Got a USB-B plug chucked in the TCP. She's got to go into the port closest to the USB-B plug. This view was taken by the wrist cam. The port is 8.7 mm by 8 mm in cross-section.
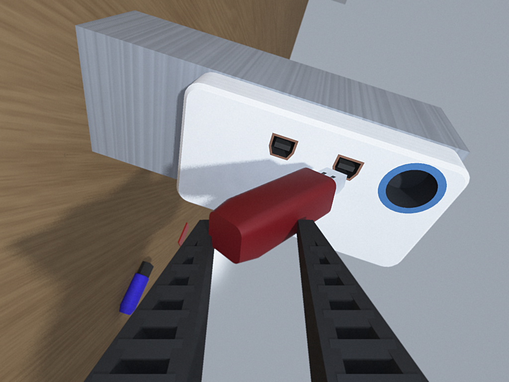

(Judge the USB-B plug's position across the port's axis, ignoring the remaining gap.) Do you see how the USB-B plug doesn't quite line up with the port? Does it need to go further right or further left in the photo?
It needs to go further right.
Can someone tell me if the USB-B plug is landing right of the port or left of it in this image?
It's landing left of it.
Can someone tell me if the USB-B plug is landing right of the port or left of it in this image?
It's landing left of it.
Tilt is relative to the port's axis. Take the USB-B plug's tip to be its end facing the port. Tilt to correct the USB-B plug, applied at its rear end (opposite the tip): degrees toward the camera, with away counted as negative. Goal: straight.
-17°
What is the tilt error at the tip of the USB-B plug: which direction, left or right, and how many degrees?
Right, 29°
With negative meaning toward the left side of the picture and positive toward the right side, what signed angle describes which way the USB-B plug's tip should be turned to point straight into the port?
-29°
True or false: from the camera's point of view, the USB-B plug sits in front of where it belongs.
True
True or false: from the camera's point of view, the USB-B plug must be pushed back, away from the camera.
True
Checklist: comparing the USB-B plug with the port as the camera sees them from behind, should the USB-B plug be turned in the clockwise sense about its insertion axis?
Yes
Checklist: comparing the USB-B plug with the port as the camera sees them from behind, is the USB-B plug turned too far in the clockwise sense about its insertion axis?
No
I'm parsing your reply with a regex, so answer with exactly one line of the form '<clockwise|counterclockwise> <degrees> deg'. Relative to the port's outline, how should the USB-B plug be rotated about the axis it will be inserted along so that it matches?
clockwise 13 deg
